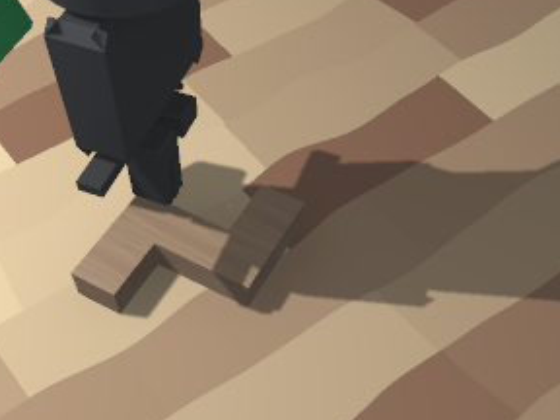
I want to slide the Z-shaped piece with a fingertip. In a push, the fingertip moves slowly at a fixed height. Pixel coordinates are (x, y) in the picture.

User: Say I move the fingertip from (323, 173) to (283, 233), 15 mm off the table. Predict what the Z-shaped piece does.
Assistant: It slides, and turns clockwise by about 15° (seen from above).
